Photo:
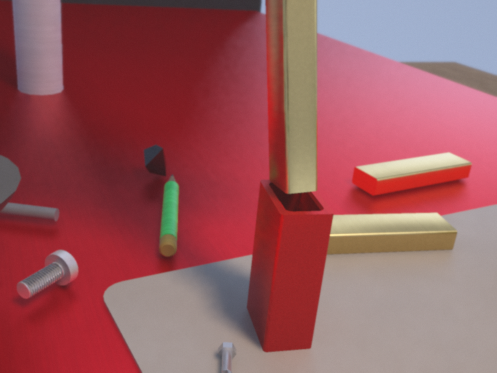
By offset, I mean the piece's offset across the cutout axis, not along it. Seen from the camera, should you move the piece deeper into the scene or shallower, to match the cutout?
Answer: Shallower
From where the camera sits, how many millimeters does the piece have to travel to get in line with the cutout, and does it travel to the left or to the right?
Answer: 2 mm, to the right
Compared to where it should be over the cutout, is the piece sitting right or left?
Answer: left
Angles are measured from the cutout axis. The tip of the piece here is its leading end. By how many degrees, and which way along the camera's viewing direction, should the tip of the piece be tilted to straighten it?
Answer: 8° away from the camera
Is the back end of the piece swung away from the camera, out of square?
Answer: Yes
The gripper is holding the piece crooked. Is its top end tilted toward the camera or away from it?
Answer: away
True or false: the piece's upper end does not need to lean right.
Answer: false
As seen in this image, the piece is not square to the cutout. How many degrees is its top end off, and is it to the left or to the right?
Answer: 8 degrees, to the left
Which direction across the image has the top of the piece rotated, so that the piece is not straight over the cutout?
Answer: Left
